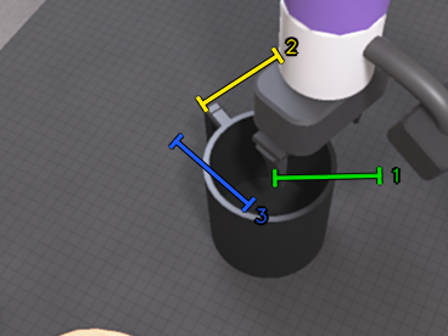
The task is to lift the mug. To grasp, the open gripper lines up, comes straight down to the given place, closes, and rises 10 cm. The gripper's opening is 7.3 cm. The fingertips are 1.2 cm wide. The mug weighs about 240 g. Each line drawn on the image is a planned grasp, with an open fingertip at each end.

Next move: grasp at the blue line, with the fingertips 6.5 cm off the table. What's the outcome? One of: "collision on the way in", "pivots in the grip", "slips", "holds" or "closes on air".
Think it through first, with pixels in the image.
Open fingertips: (176, 141) and (248, 204)
Way in: clear.
The fingers overlap it by 2.3 cm from their tips.
Width at the pads: 1.2 cm
Once gripped, the pads press on it head-on.
Weight: about 240 g
Center of mass: (264, 195), 3.8 cm horizontally from the middle of where it's gripped
The pads can hold that.
Answer: holds
